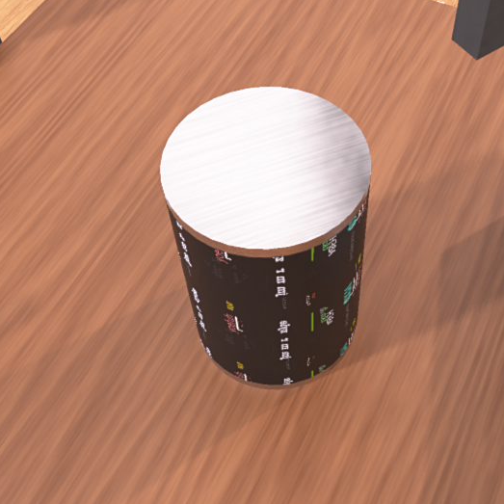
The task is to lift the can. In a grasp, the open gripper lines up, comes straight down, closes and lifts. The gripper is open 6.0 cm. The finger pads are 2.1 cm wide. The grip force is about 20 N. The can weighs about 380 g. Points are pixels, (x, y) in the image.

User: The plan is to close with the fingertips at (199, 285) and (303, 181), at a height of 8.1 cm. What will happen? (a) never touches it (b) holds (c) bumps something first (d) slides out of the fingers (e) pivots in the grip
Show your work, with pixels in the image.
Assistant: Way in: a finger hits the can at (280, 118).
Answer: c
